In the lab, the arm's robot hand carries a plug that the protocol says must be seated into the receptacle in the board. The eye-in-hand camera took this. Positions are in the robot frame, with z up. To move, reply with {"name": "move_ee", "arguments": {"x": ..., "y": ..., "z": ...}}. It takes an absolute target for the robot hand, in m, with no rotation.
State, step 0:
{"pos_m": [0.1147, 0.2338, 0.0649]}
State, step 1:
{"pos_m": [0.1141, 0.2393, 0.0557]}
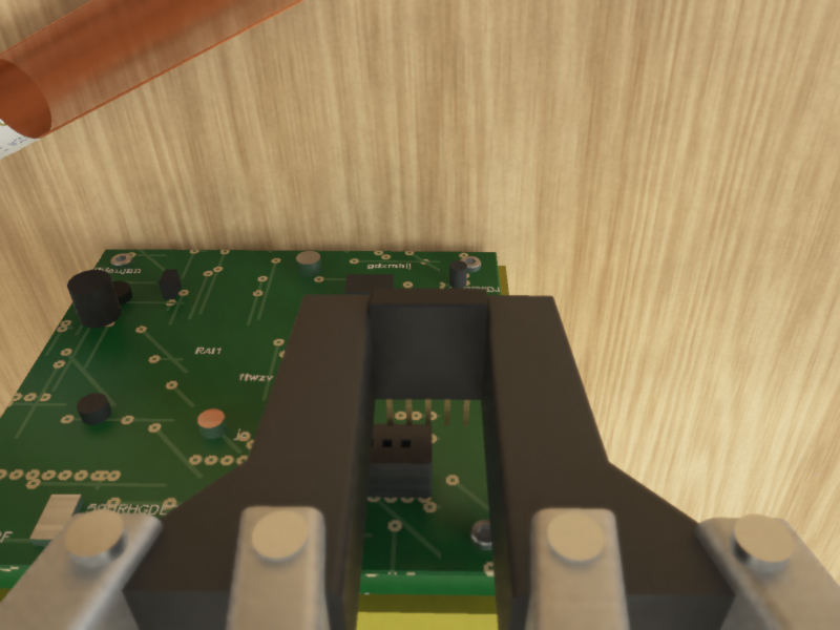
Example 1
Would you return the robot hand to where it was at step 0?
{"name": "move_ee", "arguments": {"x": 0.1147, "y": 0.2338, "z": 0.0649}}
